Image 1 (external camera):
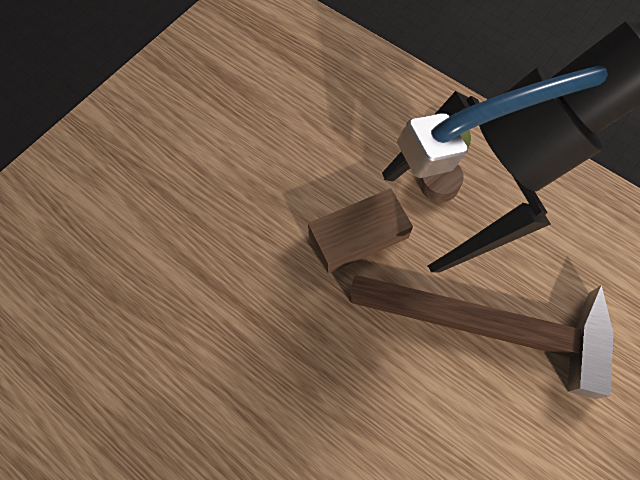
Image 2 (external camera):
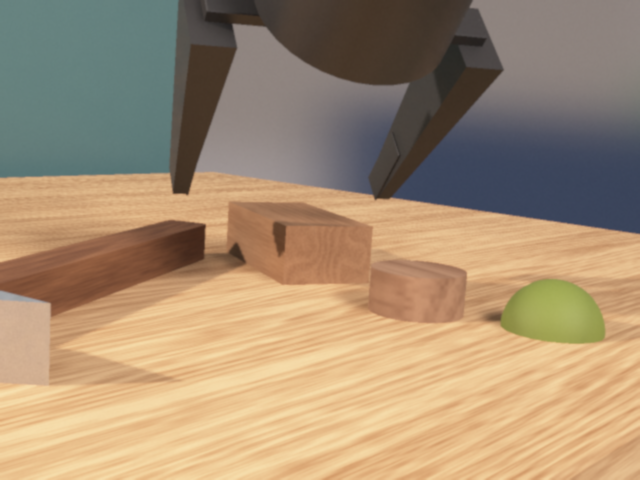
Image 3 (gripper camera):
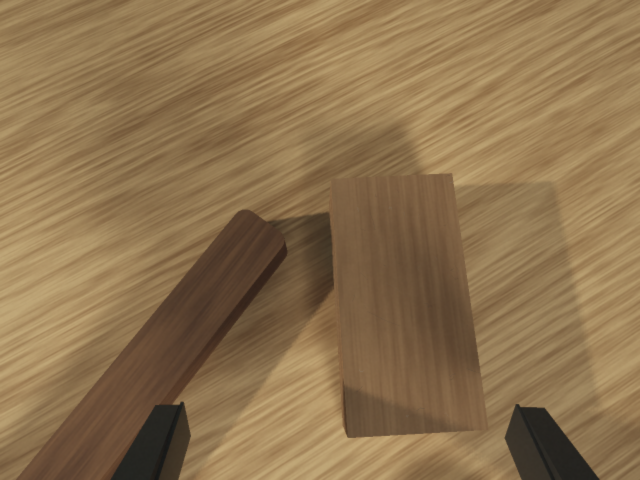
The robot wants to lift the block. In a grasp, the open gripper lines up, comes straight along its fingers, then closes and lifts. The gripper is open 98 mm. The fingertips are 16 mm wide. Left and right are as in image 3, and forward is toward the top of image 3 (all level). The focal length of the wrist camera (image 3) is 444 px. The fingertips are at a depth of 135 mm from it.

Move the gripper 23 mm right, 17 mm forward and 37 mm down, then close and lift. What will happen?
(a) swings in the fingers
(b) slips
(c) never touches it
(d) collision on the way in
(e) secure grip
e

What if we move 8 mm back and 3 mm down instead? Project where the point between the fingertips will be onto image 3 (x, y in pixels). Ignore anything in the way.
(348, 447)

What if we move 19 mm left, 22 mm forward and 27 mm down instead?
(292, 348)

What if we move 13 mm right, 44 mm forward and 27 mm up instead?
(399, 258)

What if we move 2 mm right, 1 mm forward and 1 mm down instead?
(353, 416)
